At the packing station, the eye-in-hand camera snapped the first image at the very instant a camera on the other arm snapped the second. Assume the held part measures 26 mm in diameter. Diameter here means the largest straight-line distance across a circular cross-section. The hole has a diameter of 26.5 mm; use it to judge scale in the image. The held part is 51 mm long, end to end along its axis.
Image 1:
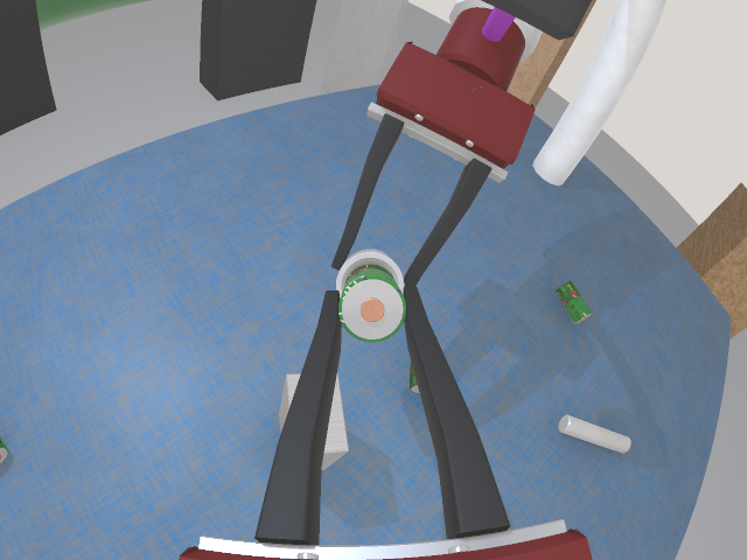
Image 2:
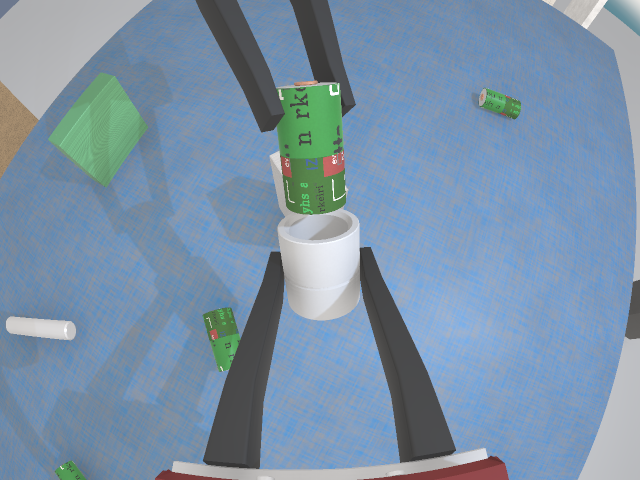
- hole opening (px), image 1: (370, 286)
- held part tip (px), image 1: (370, 289)
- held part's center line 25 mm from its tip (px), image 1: (371, 298)
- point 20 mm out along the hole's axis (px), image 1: (370, 292)
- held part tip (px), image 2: (316, 202)
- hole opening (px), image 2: (318, 223)
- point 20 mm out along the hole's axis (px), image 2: (314, 180)
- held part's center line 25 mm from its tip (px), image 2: (311, 146)
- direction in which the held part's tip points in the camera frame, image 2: [0.08, 0.87, 0.49]
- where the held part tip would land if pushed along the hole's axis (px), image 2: (317, 223)
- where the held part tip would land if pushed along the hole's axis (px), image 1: (370, 286)
